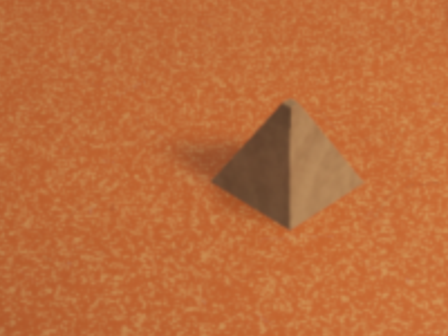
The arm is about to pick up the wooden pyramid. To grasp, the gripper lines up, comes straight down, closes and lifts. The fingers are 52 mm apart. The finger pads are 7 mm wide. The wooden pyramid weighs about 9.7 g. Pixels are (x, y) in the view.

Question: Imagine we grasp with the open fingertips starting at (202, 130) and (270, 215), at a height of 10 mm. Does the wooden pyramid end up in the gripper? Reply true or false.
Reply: false
